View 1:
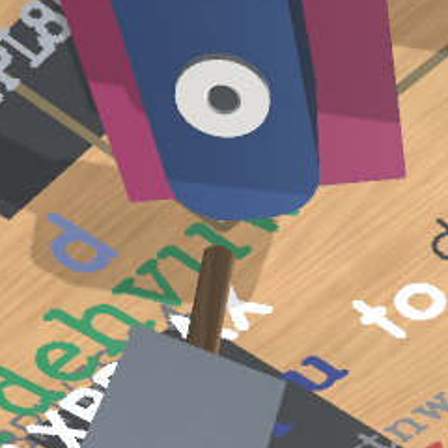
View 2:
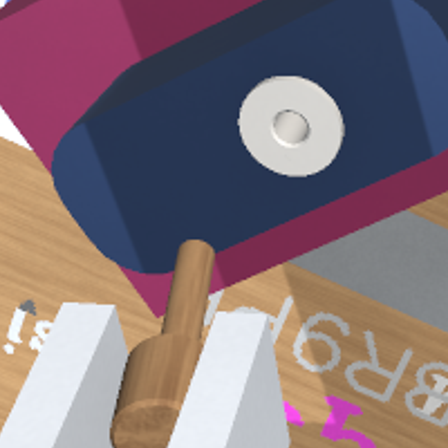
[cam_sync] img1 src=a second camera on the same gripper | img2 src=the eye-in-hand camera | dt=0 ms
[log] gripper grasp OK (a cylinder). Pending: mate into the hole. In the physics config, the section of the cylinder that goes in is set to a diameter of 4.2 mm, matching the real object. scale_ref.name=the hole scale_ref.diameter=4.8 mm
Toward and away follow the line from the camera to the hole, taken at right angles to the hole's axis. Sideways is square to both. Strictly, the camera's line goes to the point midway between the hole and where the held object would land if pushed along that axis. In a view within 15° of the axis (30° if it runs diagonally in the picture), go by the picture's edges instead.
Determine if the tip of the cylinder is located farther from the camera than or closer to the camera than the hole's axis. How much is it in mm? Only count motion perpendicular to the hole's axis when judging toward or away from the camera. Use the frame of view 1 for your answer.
closer, 2.4 mm

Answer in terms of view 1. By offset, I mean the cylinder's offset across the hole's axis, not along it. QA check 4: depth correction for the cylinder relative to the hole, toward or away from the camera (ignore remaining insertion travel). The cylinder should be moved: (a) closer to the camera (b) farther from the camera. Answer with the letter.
b

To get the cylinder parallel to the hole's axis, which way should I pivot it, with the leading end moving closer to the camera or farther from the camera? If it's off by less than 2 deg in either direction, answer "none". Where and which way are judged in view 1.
farther

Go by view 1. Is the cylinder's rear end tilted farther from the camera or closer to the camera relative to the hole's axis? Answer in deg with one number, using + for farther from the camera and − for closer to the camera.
+8

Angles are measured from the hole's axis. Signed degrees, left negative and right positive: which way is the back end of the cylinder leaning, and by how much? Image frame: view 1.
-6°

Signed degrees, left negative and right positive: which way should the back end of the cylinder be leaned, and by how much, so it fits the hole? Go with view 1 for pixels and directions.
+6°
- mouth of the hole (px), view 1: [222, 99]
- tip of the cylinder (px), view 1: [219, 252]
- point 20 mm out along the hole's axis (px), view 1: [218, 180]
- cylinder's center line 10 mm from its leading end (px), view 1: [208, 310]
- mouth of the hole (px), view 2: [290, 129]
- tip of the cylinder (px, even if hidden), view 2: [196, 252]
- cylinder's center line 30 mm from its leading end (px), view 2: [167, 406]
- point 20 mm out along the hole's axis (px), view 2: [255, 188]
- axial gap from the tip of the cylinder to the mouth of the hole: 38.3 mm
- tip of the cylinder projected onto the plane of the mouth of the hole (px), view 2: [272, 128]
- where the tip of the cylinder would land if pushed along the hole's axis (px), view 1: [227, 87]
